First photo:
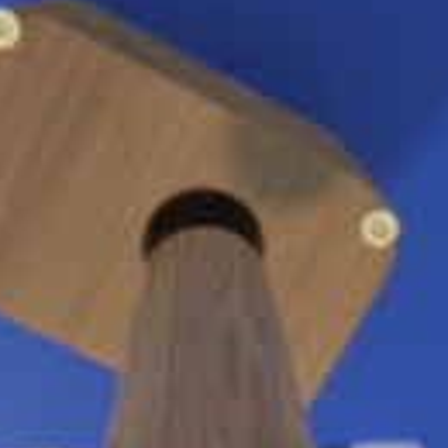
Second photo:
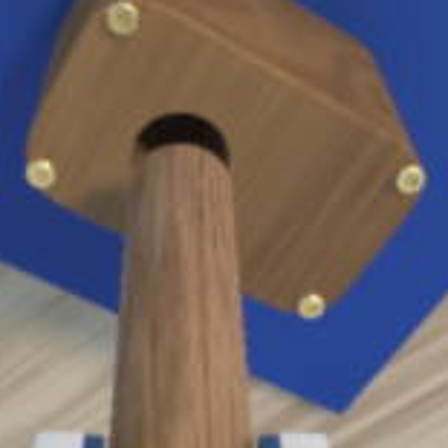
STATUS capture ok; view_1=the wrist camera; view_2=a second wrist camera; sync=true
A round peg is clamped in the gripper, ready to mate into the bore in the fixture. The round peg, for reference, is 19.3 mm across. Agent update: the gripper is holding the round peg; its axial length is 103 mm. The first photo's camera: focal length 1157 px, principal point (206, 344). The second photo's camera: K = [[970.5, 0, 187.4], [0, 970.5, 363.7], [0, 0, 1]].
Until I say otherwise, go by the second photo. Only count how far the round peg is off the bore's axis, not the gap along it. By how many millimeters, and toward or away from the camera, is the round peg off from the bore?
2.1 mm toward the camera.
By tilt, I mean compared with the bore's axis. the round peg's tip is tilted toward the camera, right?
yes
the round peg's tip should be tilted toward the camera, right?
no
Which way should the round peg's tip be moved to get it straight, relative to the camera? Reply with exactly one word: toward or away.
away
